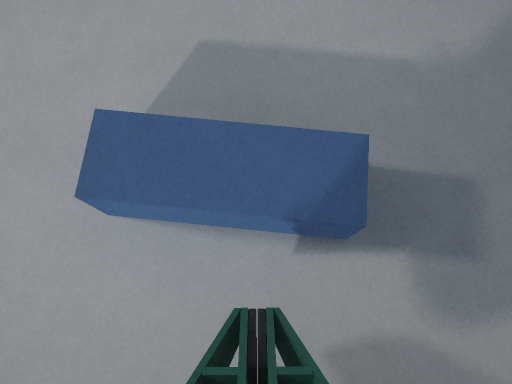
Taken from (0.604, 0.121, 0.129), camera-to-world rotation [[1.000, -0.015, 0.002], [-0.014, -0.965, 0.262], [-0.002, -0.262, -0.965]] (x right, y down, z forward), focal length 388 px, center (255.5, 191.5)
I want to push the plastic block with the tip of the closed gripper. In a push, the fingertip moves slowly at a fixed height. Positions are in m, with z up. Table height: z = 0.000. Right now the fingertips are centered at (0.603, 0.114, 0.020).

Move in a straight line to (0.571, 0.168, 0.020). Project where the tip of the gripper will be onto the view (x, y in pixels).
(148, 136)

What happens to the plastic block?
It slides, and turns clockwise by about 30° (seen from above).
